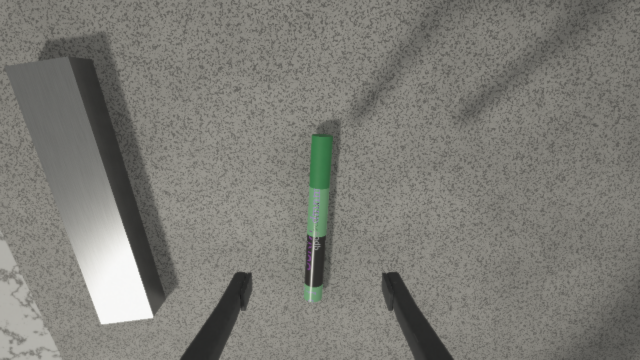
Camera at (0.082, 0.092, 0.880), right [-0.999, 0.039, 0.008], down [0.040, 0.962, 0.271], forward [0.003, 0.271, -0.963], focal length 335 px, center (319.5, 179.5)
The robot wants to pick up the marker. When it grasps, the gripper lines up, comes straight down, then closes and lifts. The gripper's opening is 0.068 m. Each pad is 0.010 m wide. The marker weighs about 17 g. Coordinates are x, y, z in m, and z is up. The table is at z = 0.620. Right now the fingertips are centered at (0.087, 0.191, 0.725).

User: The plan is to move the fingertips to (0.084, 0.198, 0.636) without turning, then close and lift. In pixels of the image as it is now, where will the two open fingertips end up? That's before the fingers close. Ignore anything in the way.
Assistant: (277, 225) and (363, 225)

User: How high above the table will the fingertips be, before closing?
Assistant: 0.016 m

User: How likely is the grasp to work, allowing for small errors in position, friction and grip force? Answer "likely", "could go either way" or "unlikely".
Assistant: unlikely

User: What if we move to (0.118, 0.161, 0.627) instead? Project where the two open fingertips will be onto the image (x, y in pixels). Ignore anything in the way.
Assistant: (232, 179) and (319, 179)

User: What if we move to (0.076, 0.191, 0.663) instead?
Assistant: (284, 231) and (380, 231)
